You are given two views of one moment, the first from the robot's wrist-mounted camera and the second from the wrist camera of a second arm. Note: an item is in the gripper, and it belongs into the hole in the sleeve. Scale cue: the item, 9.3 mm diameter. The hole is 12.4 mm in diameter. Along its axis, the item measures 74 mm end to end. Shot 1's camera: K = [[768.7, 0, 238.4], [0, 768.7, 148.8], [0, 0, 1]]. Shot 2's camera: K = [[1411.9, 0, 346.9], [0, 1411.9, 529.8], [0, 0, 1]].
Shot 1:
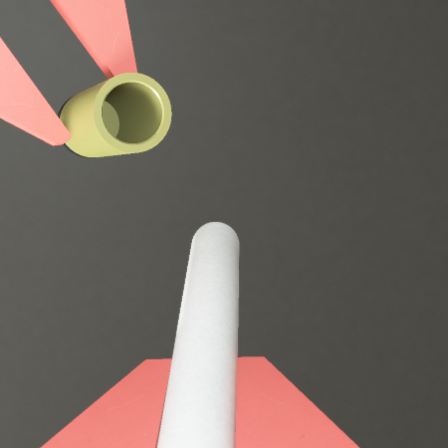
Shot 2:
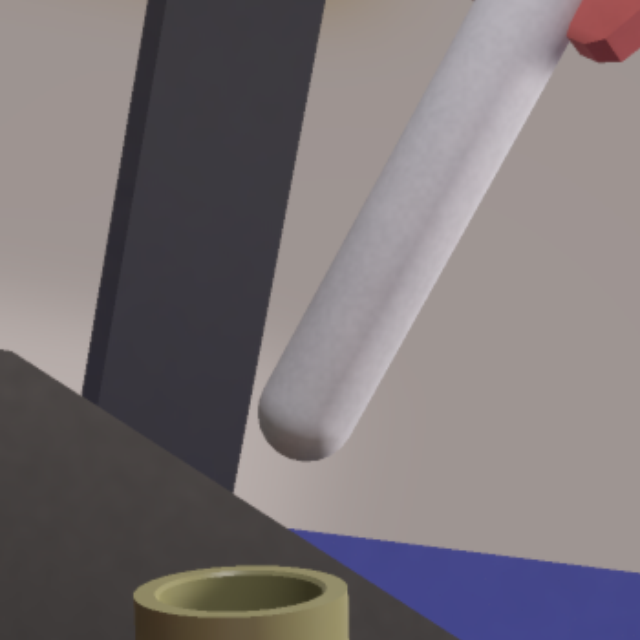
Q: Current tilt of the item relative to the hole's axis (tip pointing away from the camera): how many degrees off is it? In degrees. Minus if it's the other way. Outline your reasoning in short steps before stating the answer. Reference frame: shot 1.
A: Tip at [216, 236]
50 mm back along its center line: [203, 375]
If it were straight, that would be at [351, 260]
The difference has a component of 128.7 px towards the camera
At about 6.42 px/mm, that's 128.7 / 6.42 = 20.0 mm
Its back end leans asin(20.0 / 50) = 24° that way, so its tip points away from the camera
Final answer: 24
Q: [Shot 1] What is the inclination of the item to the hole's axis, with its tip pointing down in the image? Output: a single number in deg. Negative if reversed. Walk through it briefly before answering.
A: Tip at [216, 236]
50 mm back along its center line: [203, 375]
If it were straight, that would be at [351, 260]
The difference has a component of 109.4 px down in the image
At about 7.2 px/mm, that's 109.4 / 7.2 = 15.2 mm
Its back end leans asin(15.2 / 50) = 18° that way, so its tip points up in the image
Final answer: -18
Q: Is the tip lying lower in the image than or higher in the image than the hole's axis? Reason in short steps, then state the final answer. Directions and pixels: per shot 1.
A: Tip at [216, 236], hole at [133, 112]
Gap along the axis ≈ 6.0 mm
Pushed straight in, it lands at [205, 234]
Its miss has a component of 123.6 px down in the image
Scale that way ≈ 4.9 px/mm
Offset = 123.6 / 4.9 = 25.2 mm
Final answer: Lower
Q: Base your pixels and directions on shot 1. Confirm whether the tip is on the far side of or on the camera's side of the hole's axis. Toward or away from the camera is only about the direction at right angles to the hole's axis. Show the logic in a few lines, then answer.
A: Shot 1: tip at [216, 236], hole at [133, 112]
Shot 2: tip at [283, 454], hole at [241, 589]
Let g be the gap along the axis, d the offset away from shot 1's camera, and s the offset downward in shot 1
s ≈ 25.3 mm
In shot 1 it looks 8.9 mm out along the axis: 0.29 g + 0.92 d - 0.27 s = 8.9
In shot 2 it looks 12.7 mm out along the axis: 0.97 g + 0.15 d + 0.18 s = 12.7
Solving: g = 6.0 mm, d = 15.2 mm
Final answer: Far side
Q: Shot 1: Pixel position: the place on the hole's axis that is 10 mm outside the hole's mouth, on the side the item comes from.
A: [148, 108]
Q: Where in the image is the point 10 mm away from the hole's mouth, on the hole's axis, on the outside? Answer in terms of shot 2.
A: [236, 459]
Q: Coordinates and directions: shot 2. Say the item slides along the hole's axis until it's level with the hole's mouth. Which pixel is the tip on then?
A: [285, 516]
